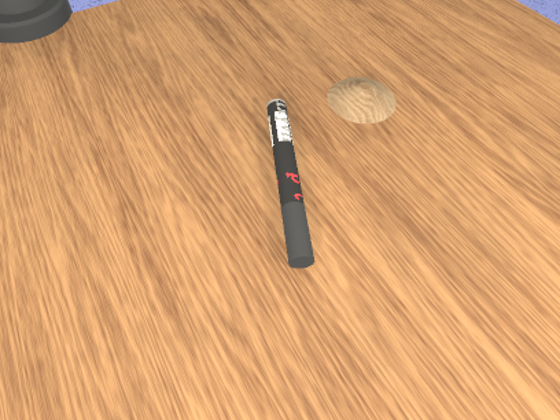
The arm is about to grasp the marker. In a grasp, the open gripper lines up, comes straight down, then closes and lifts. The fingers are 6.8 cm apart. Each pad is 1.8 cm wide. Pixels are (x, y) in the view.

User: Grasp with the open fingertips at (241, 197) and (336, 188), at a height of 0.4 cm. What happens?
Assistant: It's held firmly, and lifts cleanly.
